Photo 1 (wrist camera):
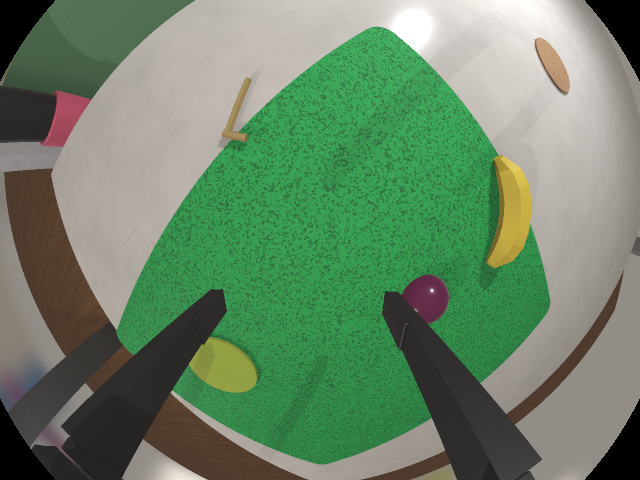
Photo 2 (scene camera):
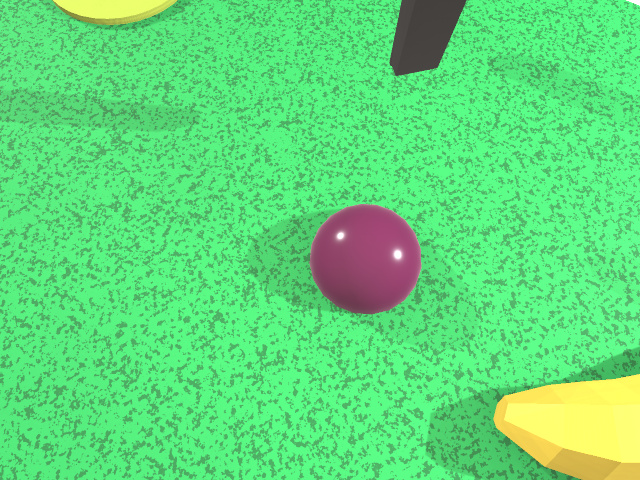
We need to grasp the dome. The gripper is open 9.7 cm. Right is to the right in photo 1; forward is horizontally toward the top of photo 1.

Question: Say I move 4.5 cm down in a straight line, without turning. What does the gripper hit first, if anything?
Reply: Nothing
